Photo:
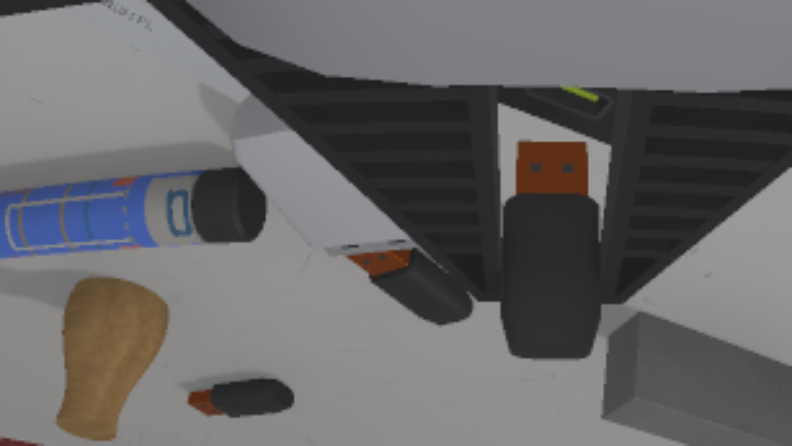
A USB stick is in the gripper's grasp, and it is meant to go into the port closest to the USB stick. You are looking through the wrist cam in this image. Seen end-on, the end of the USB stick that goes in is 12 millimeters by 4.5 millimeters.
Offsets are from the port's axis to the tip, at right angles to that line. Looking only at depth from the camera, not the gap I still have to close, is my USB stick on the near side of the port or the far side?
It's on the far side.

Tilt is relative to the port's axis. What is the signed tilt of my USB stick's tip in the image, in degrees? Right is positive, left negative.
-5.0°

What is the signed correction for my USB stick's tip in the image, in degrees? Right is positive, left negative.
5.0°

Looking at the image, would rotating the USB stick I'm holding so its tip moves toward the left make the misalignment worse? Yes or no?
Yes

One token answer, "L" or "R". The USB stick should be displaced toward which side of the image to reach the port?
R

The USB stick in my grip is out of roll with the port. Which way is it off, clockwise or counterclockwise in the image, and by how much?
Counterclockwise, by 24.9°.

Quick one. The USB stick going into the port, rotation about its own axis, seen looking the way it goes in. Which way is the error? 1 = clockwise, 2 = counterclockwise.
2

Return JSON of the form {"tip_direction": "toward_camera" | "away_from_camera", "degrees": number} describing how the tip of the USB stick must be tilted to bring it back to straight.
{"tip_direction": "away_from_camera", "degrees": 3.5}
